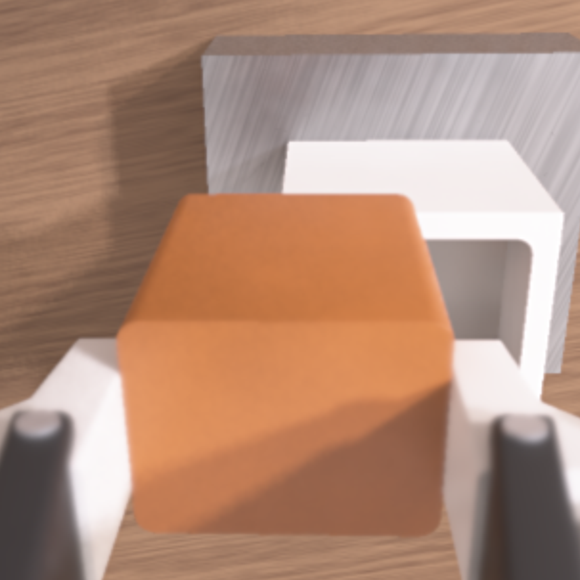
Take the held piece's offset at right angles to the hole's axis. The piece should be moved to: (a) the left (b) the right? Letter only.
b
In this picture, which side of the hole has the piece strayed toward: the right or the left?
It has strayed toward the left.
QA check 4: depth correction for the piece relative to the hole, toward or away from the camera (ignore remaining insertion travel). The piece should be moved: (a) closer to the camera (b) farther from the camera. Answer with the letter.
b
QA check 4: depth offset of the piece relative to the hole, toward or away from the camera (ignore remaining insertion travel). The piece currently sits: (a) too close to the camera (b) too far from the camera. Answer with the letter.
a
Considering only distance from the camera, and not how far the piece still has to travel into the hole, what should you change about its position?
Move it farther from the camera
